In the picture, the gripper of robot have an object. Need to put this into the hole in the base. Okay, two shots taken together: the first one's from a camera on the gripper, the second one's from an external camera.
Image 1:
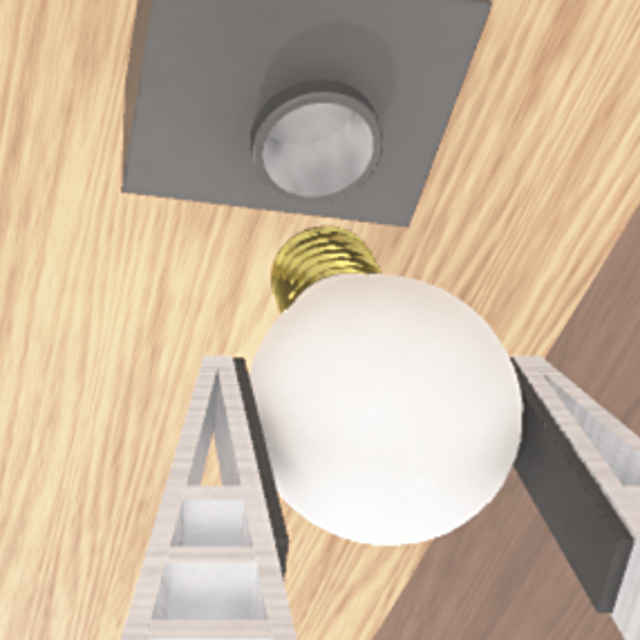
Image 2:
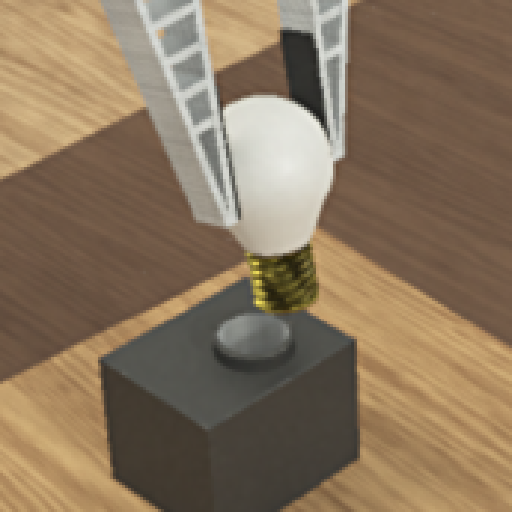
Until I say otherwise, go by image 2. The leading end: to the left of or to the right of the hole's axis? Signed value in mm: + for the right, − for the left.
9.2
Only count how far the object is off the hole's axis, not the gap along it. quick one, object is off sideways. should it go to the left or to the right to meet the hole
to the left
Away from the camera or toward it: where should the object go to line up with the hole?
Away from it
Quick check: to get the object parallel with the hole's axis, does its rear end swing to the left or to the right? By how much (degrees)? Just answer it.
6° right
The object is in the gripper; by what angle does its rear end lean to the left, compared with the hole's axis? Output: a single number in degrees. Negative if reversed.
6
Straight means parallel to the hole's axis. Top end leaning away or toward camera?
away
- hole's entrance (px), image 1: (317, 151)
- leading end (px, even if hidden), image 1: (321, 270)
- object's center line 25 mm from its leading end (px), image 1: (356, 354)
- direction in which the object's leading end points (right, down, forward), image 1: [0.00, -0.45, 0.89]
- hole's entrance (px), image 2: (253, 333)
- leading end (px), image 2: (287, 299)
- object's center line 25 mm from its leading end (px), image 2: (272, 211)
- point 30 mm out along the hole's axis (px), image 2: (247, 238)
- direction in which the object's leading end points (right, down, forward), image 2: [0.13, 0.87, 0.48]
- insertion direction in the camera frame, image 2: [0.01, 0.80, 0.60]
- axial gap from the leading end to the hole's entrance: 16.2 mm
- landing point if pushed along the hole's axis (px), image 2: (290, 350)
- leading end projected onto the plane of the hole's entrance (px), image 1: (308, 212)
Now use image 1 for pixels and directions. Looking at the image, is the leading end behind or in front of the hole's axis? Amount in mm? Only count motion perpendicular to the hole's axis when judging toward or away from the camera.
11.7 mm behind
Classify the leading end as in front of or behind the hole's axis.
behind
